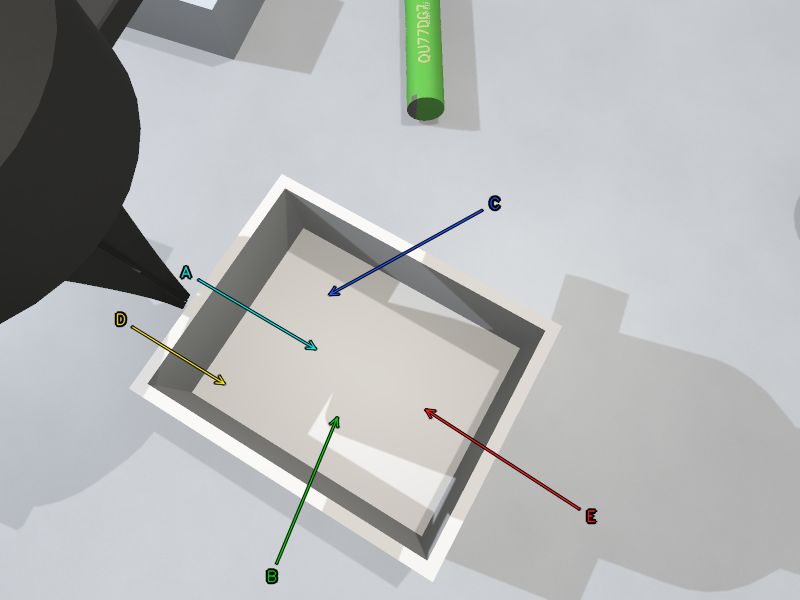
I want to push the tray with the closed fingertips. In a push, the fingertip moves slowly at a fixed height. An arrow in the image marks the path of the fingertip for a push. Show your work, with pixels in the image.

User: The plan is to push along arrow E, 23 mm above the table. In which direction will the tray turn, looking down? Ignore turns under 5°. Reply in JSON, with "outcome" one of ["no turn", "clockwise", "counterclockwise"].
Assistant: Center of mass: [355, 366]
Path: [579, 509] to [426, 410]
The line of the push goes through the center of mass.
That leaves almost no lever to turn it.
Answer: {"outcome": "no turn"}
